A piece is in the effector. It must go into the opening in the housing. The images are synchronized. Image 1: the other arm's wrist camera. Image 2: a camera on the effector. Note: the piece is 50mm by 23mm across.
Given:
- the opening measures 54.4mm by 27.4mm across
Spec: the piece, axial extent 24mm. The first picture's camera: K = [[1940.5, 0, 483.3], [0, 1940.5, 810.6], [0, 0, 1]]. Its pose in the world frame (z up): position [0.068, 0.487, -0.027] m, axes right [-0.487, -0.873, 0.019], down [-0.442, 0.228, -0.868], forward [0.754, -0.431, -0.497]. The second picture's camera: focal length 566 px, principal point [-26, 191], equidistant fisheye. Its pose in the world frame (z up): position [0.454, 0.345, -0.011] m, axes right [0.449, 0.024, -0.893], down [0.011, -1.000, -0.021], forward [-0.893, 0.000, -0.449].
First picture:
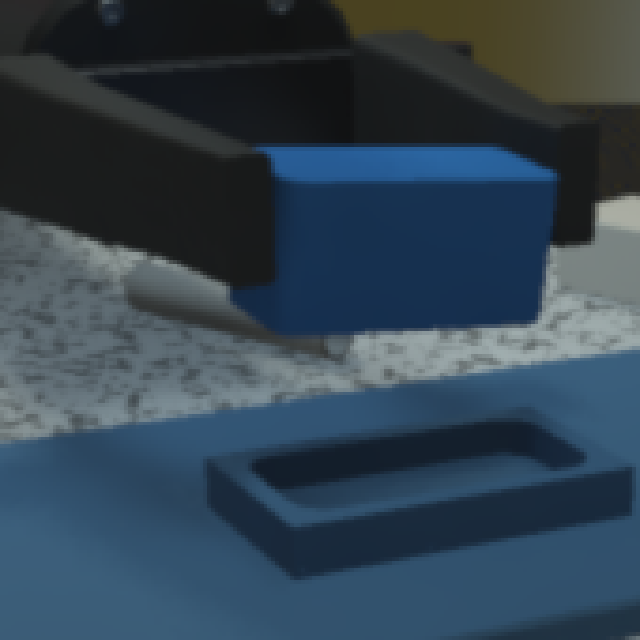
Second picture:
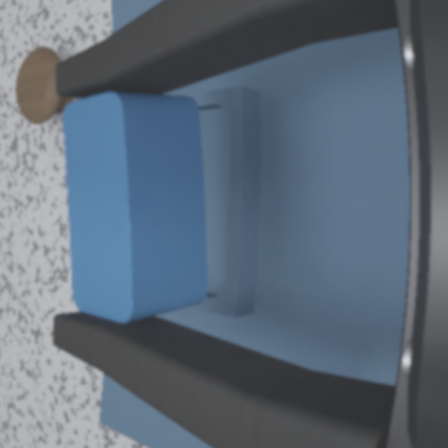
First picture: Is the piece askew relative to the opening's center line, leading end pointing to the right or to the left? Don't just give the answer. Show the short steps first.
Leading end at [386, 310]
20 mm back along its center line: [397, 188]
If it were straight, that would be at [385, 187]
The difference has a component of 11.7 px to the right
At about 6.21 px/mm, that's 11.7 / 6.21 = 1.9 mm
Its tail end leans asin(1.9 / 20) = 5° that way, so its leading end points to the left
So: left

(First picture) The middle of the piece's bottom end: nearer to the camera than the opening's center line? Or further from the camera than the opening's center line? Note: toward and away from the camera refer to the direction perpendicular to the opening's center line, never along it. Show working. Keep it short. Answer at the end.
The first picture: leading end at [386, 310], opening at [420, 461]
The second picture: leading end at [172, 200], opening at [193, 200]
Let g be the gap along the axis, d the offset away from the first picture's camera, and s the offset to the right in the first picture
s ≈ -5.6 mm
In the first picture it looks 24.6 mm out along the axis: 0.94 g + 0.34 d = 24.6
In the second picture it looks 5.3 mm out along the axis: 0.66 g - 0.67 d + 0.35 s = 5.3
Solving: g = 22.2 mm, d = 11.0 mm
So: further

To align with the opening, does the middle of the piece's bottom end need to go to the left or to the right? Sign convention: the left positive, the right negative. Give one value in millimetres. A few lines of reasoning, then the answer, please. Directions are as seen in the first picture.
Leading end at [386, 310], opening at [420, 461]
Gap along the axis ≈ 22.2 mm
Pushed straight in, it lands at [387, 439]
Its miss has a component of 32.8 px to the left
Scale that way ≈ 5.9 px/mm
Offset = 32.8 / 5.9 = 5.6 mm
So: -5.6

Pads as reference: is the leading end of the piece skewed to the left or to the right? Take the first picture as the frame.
left

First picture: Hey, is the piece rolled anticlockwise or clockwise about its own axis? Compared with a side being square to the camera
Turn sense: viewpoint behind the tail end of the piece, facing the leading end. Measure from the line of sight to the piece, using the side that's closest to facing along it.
anticlockwise
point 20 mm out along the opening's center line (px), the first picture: [420, 343]
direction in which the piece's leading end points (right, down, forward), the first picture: [-0.11, 0.86, 0.49]
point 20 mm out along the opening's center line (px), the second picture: [144, 199]
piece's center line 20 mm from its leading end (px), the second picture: [109, 207]
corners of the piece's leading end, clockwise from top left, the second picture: [136, 106], [198, 93], [208, 306], [145, 294]
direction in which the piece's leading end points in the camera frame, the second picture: [0.91, -0.06, 0.41]
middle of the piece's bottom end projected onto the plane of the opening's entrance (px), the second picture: [226, 201]

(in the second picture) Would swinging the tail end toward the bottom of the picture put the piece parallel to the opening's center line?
no
